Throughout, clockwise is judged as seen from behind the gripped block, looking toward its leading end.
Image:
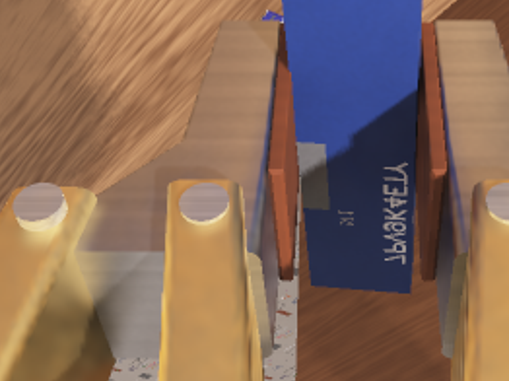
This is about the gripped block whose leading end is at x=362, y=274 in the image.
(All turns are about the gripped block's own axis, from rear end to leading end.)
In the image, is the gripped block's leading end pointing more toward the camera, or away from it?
Away
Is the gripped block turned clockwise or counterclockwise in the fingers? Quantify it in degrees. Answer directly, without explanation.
6.5 deg clockwise
